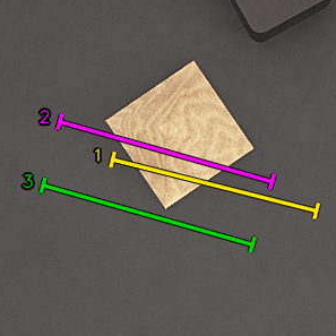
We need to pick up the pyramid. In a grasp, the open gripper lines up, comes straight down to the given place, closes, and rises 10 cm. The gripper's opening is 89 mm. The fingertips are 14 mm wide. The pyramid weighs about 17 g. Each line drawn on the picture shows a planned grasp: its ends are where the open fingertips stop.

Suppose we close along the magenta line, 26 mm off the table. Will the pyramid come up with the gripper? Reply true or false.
false
